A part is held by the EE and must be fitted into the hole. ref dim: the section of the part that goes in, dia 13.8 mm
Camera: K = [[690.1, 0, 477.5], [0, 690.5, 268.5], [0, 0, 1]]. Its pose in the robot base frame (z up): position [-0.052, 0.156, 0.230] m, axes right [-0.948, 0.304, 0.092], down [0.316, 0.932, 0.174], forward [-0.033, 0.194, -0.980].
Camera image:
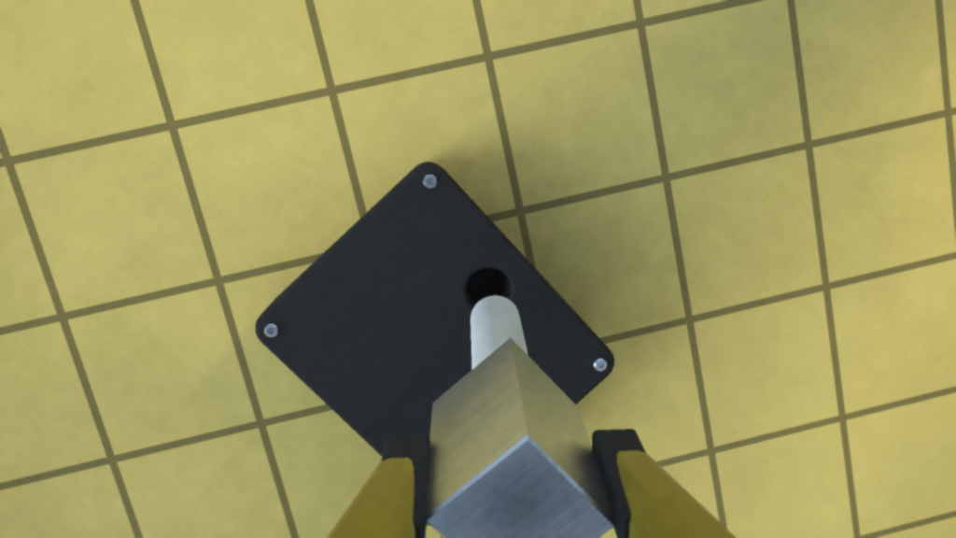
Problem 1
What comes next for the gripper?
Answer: Swing the part's back end 4 deg right and 6 deg up in the image, pivoting on its tip. Move the part 4 mm up in the image. Then slide it straight in.
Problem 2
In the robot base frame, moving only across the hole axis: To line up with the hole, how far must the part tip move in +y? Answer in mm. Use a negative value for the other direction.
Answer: -4
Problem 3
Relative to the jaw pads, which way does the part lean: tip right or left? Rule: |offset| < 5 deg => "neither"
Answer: neither
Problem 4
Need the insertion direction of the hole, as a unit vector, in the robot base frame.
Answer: [0.00, 0.00, -1.00]
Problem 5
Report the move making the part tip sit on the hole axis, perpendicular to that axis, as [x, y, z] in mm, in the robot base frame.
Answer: [-1.4, -4.3, 0.0]
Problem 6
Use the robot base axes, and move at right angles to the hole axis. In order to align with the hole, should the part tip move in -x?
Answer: Yes
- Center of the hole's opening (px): [489, 290]
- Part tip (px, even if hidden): [494, 316]
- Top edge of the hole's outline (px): [489, 268]
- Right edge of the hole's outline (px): [511, 290]
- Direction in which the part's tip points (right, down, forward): [-0.02, -0.28, 0.96]
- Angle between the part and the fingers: 0 deg
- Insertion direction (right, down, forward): [-0.09, -0.17, 0.98]
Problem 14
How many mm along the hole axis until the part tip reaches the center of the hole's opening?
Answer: Unclear when looking along the axis: about 0 to 22 mm. A look from the side would settle it.
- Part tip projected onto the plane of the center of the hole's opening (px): [489, 305]
